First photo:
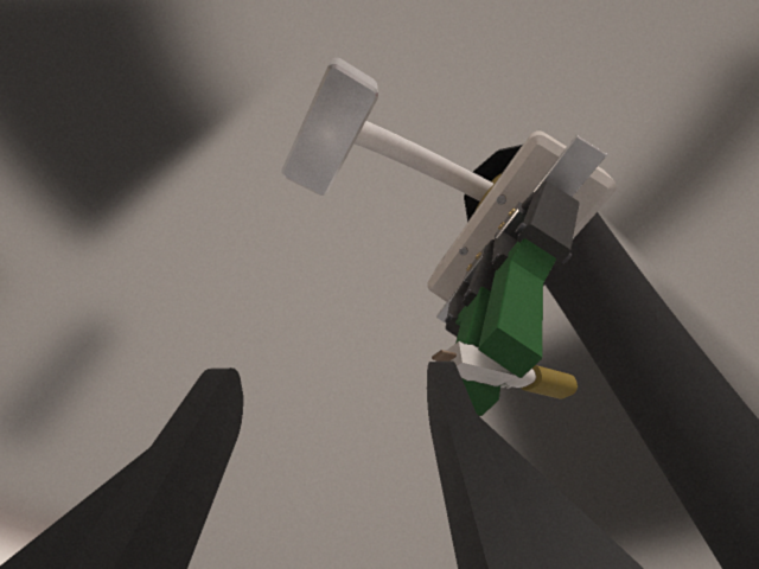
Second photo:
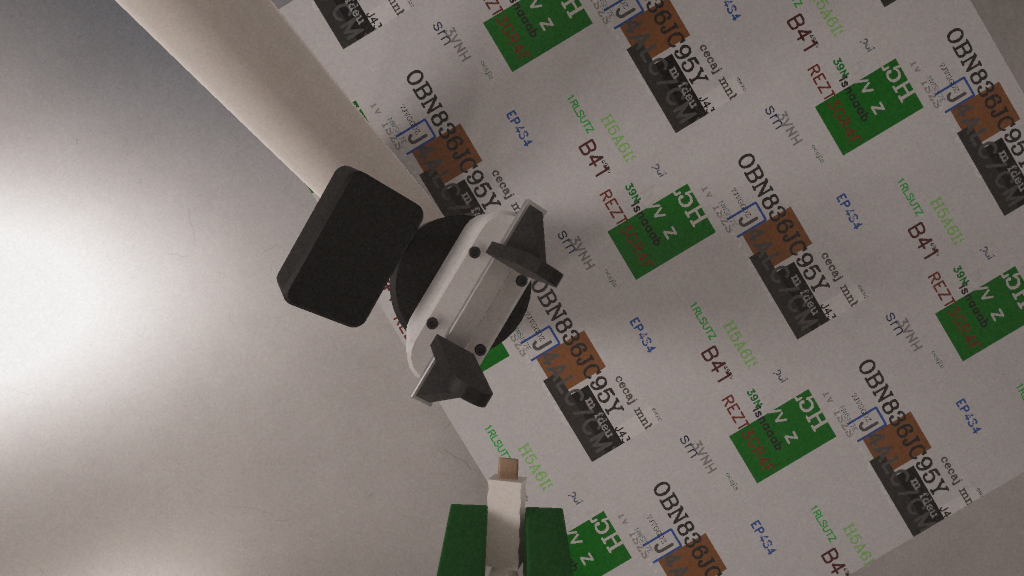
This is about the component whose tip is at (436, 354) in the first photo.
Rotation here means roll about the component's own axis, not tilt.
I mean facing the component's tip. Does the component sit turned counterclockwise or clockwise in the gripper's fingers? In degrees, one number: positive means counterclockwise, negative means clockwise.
-16
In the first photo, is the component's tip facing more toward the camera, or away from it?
Toward
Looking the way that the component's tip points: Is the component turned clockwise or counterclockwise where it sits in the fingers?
Counterclockwise
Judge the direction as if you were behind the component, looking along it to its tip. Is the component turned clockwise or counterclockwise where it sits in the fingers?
Counterclockwise
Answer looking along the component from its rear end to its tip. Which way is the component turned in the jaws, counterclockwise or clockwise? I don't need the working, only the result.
Counterclockwise
